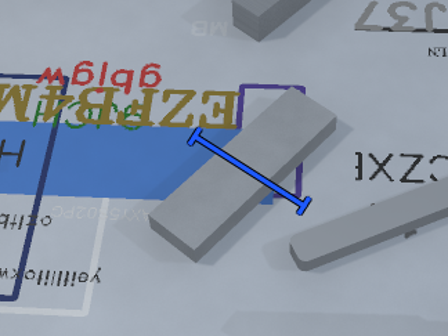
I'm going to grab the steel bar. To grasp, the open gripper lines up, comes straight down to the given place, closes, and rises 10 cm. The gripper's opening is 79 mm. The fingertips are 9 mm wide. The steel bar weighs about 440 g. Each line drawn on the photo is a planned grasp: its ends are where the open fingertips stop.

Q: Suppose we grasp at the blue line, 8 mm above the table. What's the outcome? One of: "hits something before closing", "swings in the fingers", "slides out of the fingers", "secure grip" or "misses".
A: secure grip
